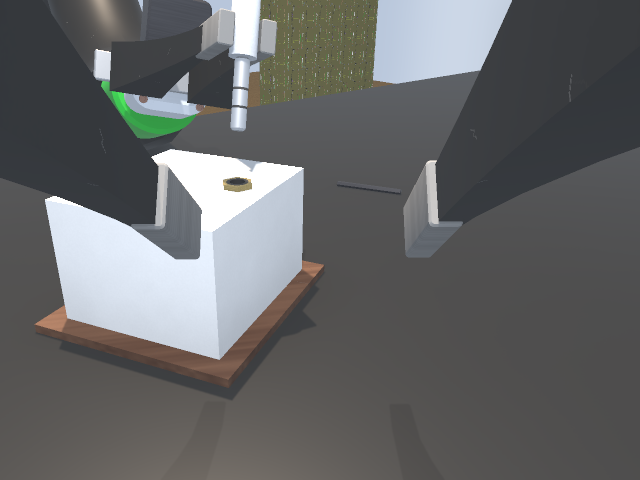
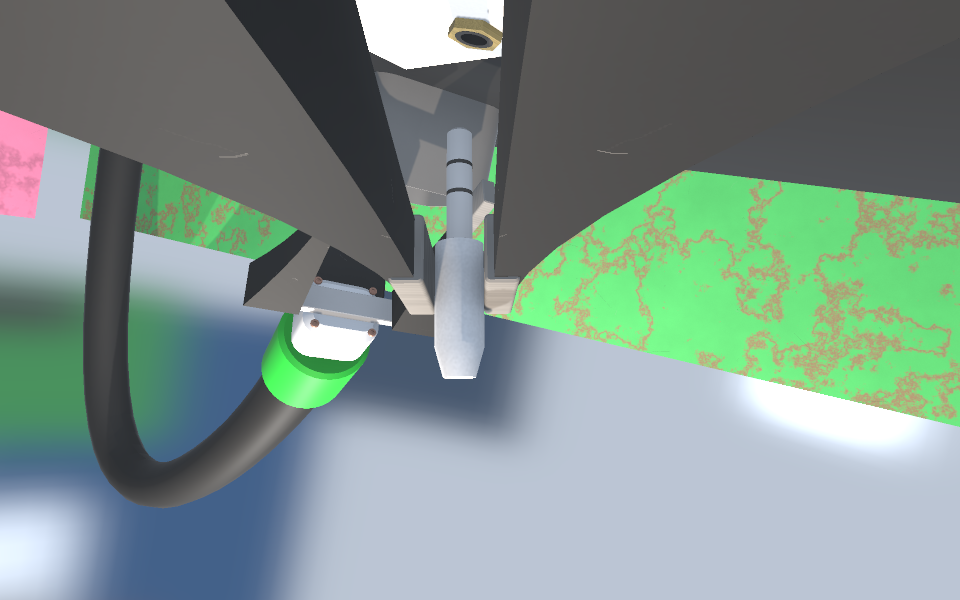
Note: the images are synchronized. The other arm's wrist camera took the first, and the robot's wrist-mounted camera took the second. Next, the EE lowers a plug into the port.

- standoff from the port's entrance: 22.5 mm
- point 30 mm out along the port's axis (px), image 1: (234, 112)
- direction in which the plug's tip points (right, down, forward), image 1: [-0.08, 0.99, 0.08]
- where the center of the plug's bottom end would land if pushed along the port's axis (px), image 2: (476, 41)
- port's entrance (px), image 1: (237, 181)
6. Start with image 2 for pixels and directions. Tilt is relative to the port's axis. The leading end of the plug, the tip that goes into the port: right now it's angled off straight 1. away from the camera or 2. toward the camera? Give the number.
1
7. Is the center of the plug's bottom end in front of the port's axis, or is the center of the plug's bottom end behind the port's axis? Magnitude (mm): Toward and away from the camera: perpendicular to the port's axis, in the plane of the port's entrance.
0.8 mm behind
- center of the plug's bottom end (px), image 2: (459, 131)
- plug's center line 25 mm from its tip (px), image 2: (459, 225)
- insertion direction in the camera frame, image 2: [0.19, -0.98, -0.07]
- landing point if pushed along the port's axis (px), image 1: (239, 182)
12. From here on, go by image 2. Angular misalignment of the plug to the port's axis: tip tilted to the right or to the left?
left
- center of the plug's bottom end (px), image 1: (237, 130)
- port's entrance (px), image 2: (473, 39)
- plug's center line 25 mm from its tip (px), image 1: (241, 69)
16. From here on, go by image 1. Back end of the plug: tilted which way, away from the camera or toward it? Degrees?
Away from the camera, 19.5°
